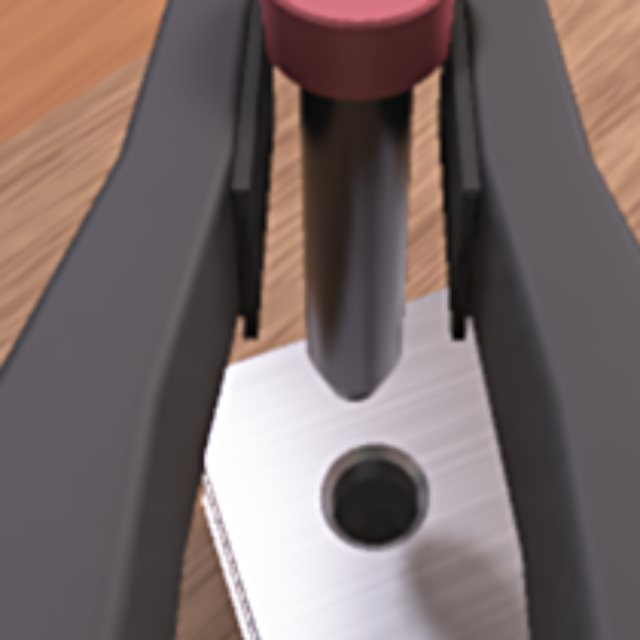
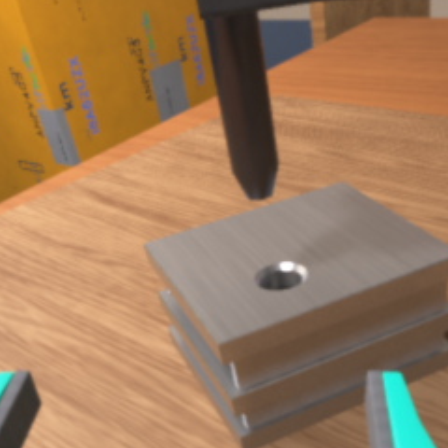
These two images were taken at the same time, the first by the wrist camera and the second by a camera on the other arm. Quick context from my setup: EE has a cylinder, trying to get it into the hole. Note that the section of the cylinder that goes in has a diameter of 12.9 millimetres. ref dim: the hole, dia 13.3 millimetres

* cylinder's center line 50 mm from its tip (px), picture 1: (356, 118)
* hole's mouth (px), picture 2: (280, 276)
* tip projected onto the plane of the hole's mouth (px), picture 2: (272, 280)
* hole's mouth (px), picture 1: (374, 495)
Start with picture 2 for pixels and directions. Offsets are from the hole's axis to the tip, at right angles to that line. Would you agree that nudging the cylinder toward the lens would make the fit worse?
Yes
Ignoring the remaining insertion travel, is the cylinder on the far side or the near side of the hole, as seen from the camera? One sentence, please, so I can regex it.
It is on the near side.
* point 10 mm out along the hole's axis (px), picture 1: (372, 459)
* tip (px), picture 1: (354, 378)
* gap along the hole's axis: 0.0263 m
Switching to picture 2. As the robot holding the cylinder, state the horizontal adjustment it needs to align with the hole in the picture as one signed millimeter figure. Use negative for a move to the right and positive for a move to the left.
-2.5 mm
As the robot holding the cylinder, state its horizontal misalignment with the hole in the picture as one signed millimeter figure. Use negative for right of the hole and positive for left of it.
+2.5 mm
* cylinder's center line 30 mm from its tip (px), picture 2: (239, 73)
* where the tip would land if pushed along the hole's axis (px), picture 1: (361, 479)
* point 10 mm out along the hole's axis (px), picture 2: (276, 245)
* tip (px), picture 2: (259, 195)
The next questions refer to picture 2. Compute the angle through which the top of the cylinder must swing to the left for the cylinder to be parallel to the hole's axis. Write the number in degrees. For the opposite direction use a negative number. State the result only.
-0.8
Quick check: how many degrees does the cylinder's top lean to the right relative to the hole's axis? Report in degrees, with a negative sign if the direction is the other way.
-0.8
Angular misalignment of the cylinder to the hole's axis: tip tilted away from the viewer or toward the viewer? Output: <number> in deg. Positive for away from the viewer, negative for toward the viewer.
-2.5
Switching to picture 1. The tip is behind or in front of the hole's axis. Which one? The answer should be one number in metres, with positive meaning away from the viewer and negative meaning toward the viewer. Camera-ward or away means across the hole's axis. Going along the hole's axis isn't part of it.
+0.0026
